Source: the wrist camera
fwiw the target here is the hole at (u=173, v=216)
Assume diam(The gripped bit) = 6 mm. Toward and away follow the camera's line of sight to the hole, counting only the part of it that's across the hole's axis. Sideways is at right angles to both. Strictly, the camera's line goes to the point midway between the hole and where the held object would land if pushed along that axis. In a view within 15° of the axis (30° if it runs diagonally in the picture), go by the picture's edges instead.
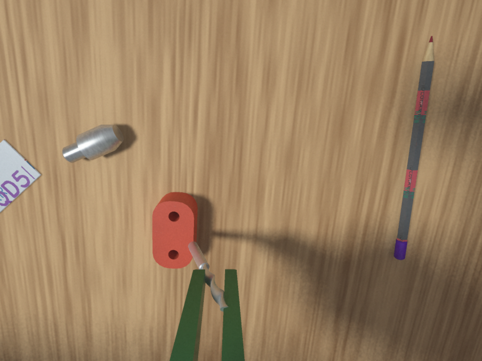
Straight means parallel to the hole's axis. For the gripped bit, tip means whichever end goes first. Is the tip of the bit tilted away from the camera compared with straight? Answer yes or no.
yes
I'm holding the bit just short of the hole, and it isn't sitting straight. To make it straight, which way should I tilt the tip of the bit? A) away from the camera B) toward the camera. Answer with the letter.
B
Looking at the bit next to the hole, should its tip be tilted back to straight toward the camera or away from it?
Its tip should be tilted back toward the camera.
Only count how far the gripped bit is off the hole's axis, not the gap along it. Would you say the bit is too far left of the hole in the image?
No
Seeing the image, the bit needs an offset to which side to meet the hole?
The left
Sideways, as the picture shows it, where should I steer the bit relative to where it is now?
Further left
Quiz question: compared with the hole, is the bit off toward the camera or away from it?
Away from it
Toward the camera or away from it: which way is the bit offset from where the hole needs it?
Away
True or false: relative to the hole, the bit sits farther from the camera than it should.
True
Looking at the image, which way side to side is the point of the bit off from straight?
Left
